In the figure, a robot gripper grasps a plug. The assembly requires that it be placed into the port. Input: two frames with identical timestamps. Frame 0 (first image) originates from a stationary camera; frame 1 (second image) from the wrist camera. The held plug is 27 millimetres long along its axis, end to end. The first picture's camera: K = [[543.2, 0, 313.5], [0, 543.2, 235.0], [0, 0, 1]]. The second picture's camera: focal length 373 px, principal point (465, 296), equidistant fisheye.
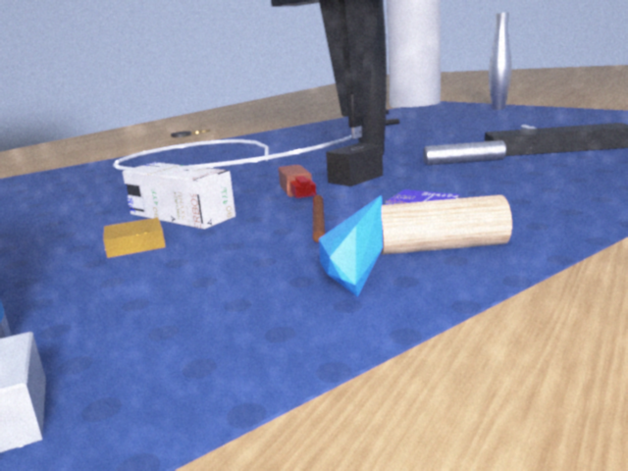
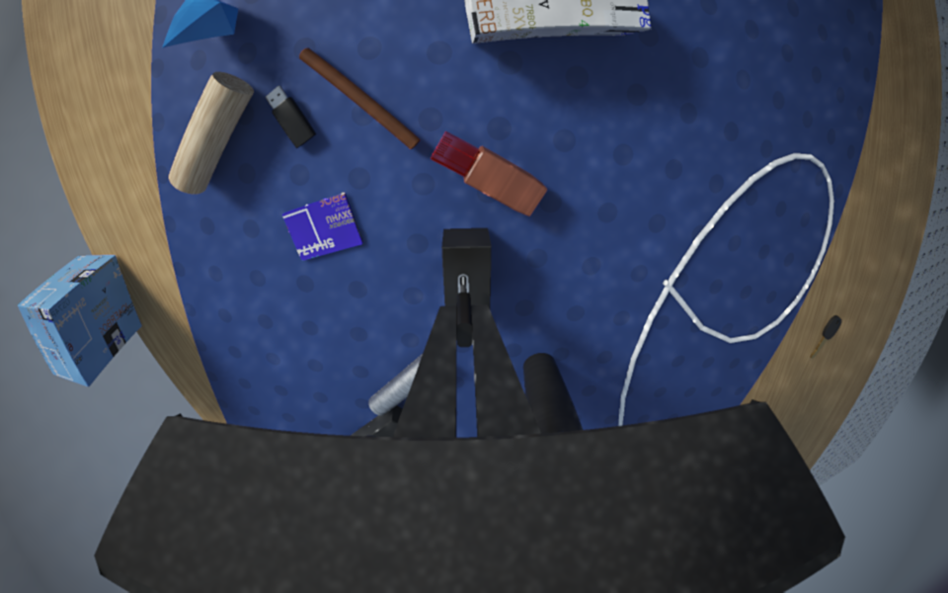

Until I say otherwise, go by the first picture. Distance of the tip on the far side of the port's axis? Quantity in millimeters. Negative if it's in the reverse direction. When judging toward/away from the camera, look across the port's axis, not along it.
0.0
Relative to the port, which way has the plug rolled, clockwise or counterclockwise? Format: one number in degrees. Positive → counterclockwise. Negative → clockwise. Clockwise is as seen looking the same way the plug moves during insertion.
0
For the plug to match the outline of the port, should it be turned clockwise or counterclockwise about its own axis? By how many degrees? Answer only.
0°
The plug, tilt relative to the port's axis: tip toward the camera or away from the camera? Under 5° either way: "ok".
ok
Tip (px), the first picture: (356, 137)
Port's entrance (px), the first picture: (357, 148)
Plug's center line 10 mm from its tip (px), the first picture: (355, 121)
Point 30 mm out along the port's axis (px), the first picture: (354, 98)
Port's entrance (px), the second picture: (463, 285)
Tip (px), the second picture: (463, 293)
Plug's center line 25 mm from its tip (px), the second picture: (464, 332)
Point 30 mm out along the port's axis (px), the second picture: (464, 329)
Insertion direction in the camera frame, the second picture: [-0.02, -0.53, 0.85]
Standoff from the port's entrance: 6.4 mm
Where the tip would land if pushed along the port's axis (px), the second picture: (463, 285)
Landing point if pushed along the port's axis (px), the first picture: (357, 148)
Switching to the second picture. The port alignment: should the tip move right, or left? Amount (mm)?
0.0 mm
